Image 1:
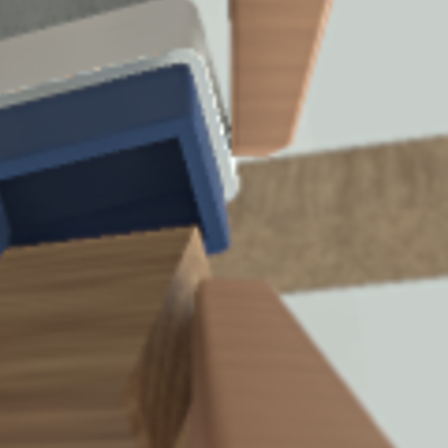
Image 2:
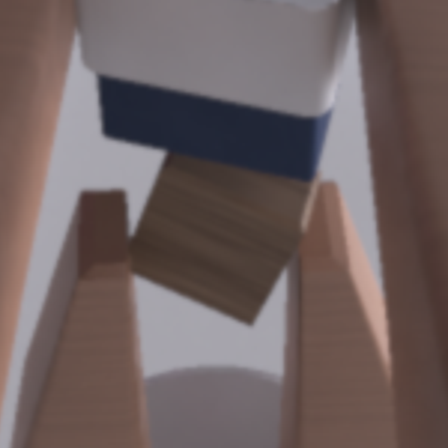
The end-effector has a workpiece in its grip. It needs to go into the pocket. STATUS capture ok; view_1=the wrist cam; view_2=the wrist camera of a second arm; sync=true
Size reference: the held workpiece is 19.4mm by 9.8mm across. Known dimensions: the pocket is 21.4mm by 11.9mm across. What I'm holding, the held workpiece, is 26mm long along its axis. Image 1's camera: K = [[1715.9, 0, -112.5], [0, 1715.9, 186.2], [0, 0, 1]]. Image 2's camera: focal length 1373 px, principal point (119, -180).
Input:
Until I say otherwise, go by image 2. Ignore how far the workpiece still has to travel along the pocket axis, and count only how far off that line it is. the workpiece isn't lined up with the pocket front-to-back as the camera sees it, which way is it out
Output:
back, away from the camera
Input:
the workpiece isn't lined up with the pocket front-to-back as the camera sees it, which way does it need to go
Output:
forward, toward the camera
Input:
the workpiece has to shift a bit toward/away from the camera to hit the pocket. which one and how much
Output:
toward, 0.7 mm
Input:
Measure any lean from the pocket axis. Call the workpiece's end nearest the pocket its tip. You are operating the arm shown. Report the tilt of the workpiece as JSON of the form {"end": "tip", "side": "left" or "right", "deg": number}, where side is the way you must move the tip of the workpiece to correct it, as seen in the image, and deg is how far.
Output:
{"end": "tip", "side": "left", "deg": 15}
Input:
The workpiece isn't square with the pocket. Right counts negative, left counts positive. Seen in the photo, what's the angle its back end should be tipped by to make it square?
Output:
-15°
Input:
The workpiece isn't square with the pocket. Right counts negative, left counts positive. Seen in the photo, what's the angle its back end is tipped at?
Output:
15°
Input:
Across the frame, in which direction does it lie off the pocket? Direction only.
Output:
right
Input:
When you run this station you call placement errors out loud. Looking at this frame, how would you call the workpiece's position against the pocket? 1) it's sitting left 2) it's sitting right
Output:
2
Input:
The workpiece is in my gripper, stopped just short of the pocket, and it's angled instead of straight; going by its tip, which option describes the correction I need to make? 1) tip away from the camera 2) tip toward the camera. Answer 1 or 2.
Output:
1
